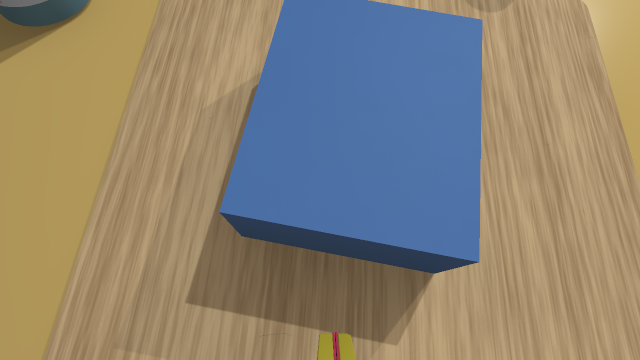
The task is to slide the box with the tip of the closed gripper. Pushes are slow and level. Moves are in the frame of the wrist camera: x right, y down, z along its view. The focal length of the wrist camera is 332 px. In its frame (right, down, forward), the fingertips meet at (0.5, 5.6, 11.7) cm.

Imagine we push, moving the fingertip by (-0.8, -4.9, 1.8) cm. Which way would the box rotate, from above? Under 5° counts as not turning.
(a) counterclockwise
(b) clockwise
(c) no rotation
b

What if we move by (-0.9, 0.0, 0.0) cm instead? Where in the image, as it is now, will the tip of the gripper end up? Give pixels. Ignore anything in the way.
(309, 339)

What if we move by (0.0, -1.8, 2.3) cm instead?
(331, 270)
